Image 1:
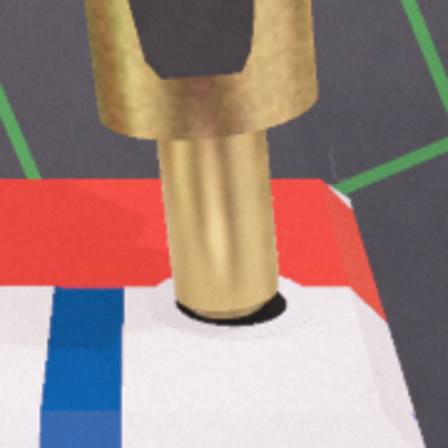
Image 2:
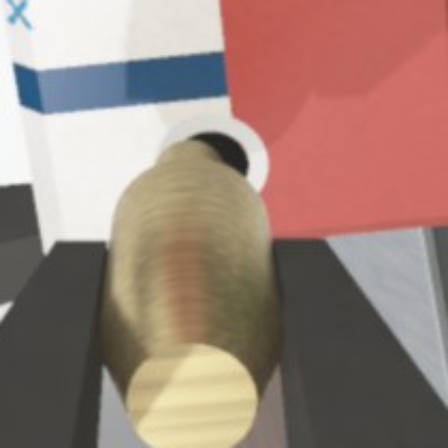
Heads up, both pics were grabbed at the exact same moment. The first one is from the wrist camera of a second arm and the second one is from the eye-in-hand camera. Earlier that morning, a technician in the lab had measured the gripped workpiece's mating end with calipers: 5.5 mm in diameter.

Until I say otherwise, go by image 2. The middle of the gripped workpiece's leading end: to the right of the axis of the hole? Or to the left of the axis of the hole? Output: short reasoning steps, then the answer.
Tip at (189, 169), hole at (210, 165)
Gap along the axis ≈ 0.8 mm
Pushed straight in, it lands at (189, 164)
Its miss has a component of 21.2 px to the left
Scale that way ≈ 13.05 px/mm
Offset = 21.2 / 13.05 = 1.6 mm
=> Left
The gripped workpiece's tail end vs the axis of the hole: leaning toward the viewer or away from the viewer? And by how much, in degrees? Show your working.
If it were straight, the gripped workpiece would be seen about 29° from end-on
It's seen about 22° from end-on
Its tail end leans 29 - 22 = 7° toward the viewer, so its tip points away from the viewer
=> Toward, 7°
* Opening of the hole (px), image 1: (231, 303)
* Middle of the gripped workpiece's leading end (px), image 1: (228, 302)
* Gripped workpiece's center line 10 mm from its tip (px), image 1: (209, 121)
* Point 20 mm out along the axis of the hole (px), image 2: (217, 316)
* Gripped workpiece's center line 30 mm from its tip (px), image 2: (191, 372)
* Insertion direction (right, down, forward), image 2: [0.01, -0.39, 0.92]
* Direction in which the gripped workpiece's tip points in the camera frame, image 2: [0.01, -0.28, 0.96]
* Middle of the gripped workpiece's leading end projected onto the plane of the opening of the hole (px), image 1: (228, 316)
